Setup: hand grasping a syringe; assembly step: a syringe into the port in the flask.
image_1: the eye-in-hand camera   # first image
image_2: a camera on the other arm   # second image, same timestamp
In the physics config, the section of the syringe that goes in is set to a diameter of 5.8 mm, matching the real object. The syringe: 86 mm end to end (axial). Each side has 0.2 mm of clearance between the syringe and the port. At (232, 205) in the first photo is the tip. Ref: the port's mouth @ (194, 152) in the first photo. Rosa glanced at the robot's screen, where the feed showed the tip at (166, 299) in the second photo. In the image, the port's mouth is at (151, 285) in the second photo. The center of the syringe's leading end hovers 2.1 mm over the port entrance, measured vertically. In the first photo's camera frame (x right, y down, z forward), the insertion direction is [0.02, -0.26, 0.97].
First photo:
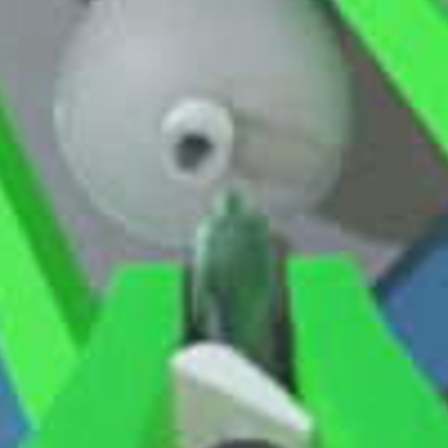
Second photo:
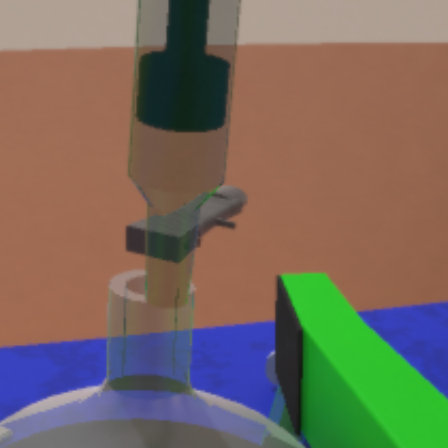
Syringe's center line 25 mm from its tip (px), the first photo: (235, 268)
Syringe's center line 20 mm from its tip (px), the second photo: (180, 123)
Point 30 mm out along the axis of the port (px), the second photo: (162, 29)
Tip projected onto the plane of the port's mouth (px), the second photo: (165, 316)
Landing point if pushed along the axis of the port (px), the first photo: (233, 200)

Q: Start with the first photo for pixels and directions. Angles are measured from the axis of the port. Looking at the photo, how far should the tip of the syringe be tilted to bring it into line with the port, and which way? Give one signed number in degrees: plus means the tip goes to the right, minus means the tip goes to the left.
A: 3°

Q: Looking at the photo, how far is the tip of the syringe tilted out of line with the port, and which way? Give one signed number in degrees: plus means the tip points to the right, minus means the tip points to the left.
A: -3°

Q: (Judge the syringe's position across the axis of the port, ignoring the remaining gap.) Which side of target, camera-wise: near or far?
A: Far.

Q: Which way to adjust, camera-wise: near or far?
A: Near.

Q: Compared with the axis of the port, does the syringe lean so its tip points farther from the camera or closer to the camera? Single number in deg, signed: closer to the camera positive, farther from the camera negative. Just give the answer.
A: 1
